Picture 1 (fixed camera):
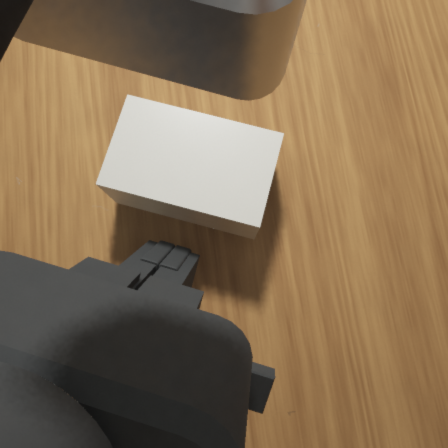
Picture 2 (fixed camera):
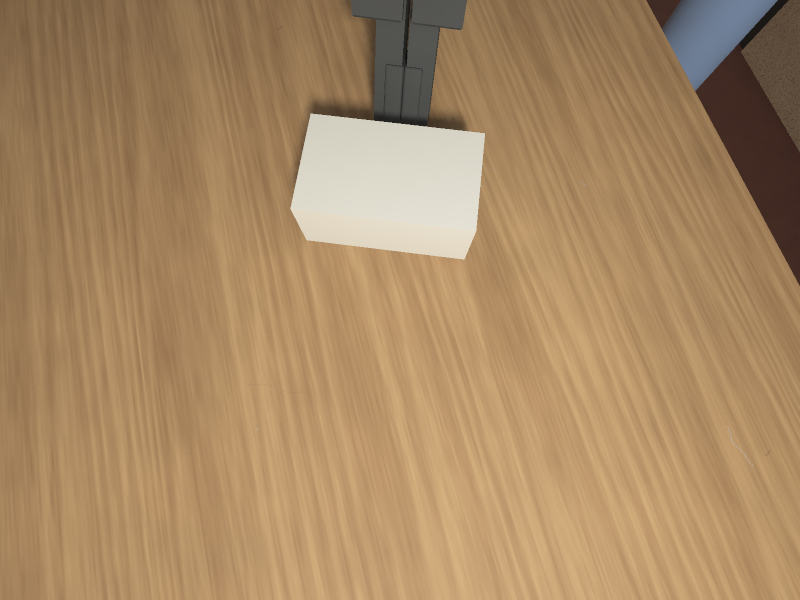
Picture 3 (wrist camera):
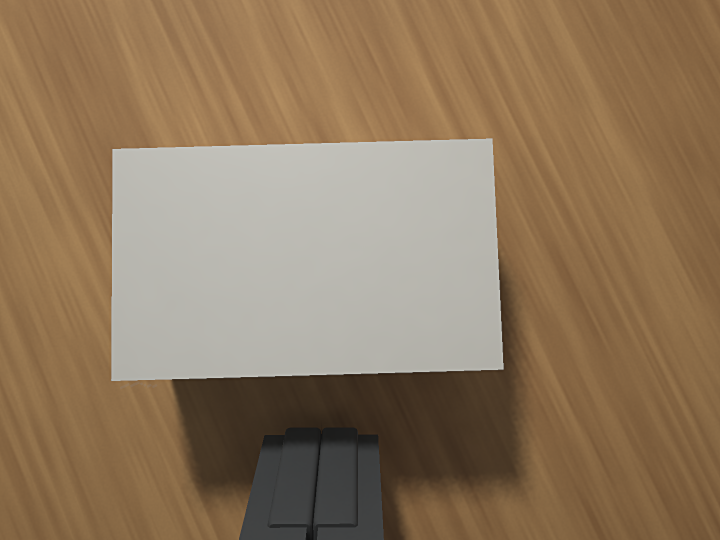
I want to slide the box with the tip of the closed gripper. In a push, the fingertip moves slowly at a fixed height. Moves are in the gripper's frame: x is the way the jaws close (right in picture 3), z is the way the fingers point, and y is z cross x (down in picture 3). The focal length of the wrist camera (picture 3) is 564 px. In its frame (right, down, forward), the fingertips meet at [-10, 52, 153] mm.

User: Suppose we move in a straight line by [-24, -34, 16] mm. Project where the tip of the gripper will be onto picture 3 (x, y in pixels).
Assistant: [235, 321]

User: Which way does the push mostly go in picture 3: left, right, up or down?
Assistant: up

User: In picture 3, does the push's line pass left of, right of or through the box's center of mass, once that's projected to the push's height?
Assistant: Left of it

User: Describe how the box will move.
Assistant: It slides, and turns clockwise by about 25° (seen from above).
